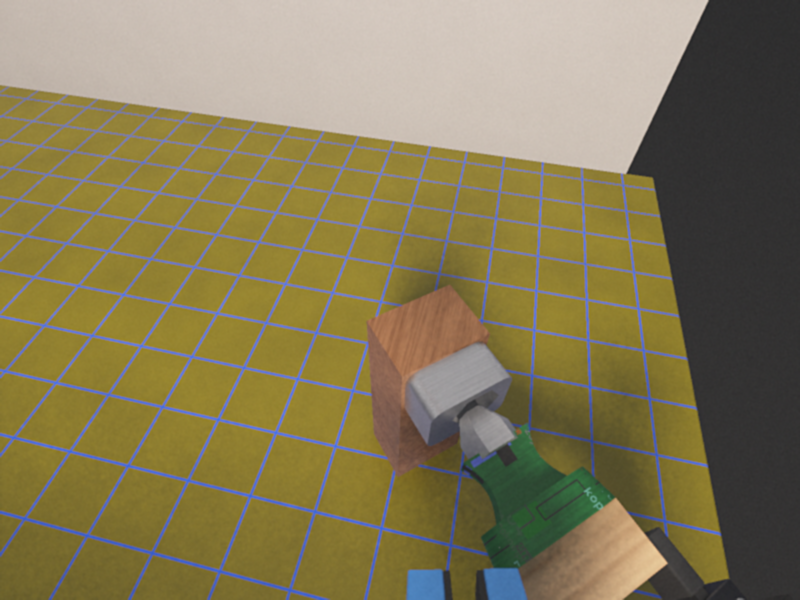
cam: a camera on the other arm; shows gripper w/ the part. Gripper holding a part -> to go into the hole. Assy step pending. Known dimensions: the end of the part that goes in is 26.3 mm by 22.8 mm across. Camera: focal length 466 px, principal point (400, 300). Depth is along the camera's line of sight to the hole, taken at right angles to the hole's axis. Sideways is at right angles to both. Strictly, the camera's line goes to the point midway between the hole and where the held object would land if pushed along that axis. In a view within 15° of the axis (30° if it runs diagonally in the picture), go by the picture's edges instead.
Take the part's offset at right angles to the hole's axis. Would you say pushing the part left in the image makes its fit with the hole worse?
Yes
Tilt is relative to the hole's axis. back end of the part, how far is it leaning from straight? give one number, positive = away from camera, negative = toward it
+2.9°
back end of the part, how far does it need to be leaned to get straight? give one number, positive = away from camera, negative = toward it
-2.9°
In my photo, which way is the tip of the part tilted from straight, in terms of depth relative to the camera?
Toward the camera
